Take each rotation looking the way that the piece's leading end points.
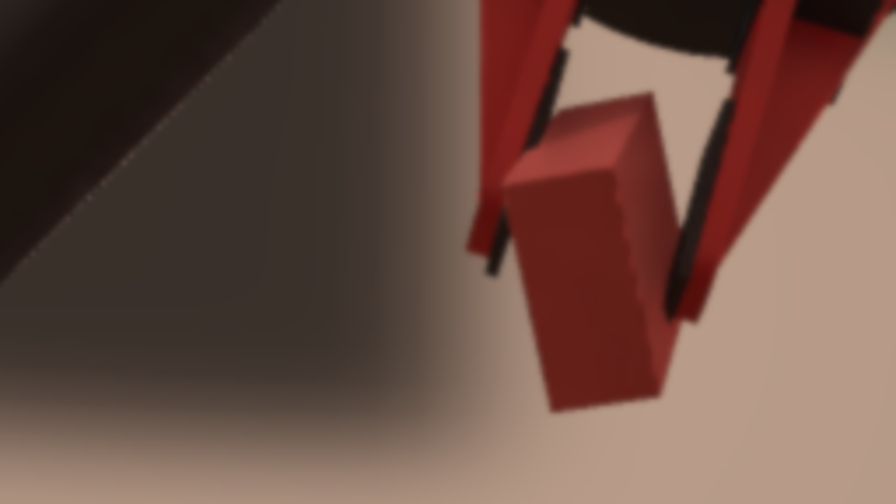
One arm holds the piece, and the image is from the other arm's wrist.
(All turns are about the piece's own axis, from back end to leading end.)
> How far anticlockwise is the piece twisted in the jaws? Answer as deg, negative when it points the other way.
-29
